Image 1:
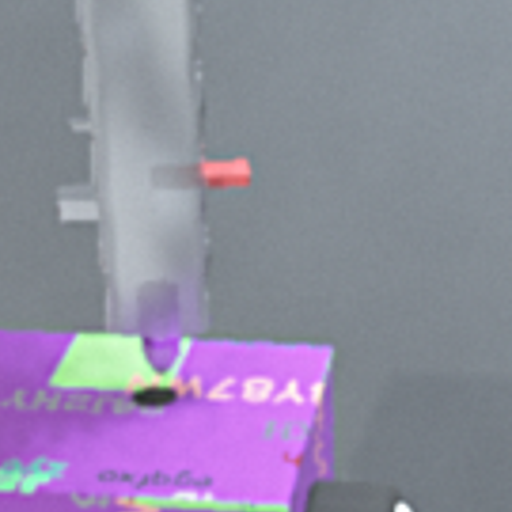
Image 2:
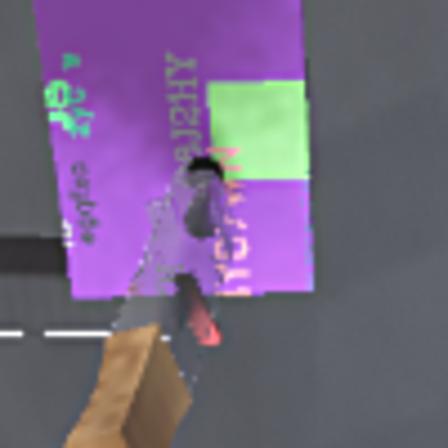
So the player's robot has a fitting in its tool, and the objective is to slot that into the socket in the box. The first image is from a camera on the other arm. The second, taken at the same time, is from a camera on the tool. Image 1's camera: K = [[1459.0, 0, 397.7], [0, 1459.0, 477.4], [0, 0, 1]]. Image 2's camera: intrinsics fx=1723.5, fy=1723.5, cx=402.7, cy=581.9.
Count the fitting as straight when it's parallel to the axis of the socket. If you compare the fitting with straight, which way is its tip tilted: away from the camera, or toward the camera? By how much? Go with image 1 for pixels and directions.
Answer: Away from the camera, 8 degrees
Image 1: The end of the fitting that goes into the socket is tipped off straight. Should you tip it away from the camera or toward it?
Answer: toward
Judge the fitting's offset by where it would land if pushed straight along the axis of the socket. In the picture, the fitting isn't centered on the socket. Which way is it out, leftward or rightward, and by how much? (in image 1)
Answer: Rightward, 1 mm
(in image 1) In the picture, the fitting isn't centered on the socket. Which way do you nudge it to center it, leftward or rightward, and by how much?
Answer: Leftward, 1 mm
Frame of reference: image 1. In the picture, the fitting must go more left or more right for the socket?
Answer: More left
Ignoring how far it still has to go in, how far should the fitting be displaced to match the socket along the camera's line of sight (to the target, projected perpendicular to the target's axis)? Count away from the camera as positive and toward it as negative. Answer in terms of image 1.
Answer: -1 mm
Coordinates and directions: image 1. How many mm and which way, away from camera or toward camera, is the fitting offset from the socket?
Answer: 1 mm away from the camera.
